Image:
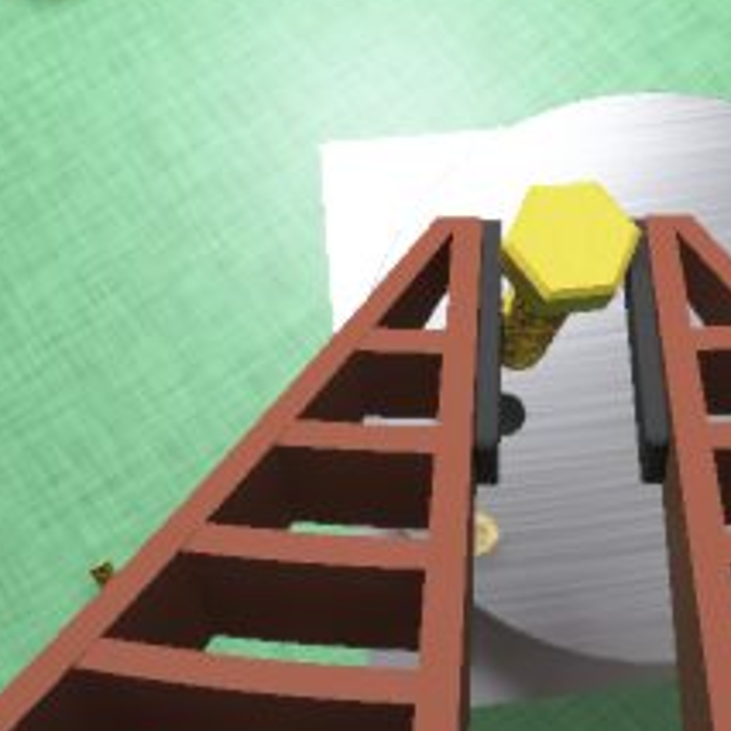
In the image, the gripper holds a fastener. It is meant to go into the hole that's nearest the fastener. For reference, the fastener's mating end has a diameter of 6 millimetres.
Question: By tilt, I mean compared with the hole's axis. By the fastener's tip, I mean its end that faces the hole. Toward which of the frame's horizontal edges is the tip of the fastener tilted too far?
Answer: Toward the bottom edge
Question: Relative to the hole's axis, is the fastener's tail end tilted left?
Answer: No
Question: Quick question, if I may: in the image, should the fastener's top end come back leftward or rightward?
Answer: It should come back 5° leftward.
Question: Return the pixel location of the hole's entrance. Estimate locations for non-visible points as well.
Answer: (502, 414)
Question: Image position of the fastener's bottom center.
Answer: (515, 343)
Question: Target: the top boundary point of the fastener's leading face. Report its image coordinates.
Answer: (515, 316)
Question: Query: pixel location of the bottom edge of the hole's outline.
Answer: (502, 436)
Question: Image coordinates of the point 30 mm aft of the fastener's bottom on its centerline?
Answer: (565, 252)
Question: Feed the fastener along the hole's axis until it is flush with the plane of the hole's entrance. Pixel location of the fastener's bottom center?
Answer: (498, 414)
